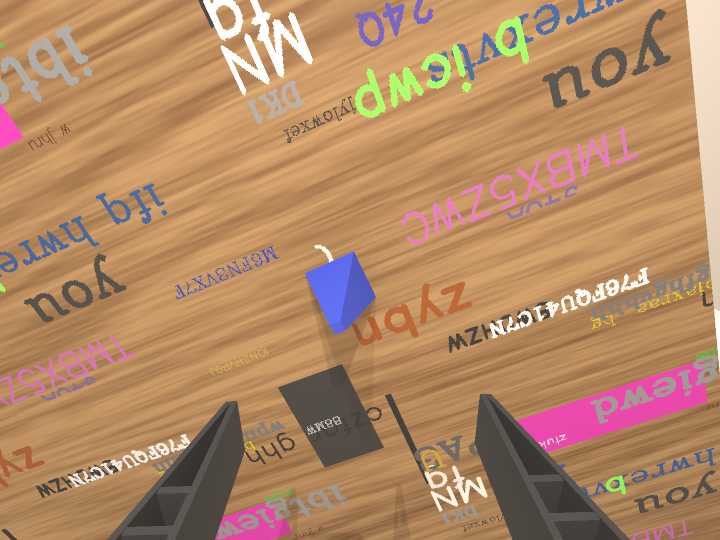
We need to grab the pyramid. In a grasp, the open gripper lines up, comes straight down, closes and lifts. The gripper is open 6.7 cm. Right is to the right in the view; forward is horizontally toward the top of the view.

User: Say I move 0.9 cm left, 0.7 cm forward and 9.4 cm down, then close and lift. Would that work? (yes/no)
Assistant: no

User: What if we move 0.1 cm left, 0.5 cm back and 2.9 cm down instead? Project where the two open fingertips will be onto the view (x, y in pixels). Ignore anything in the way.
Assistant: [262, 378] and [447, 372]
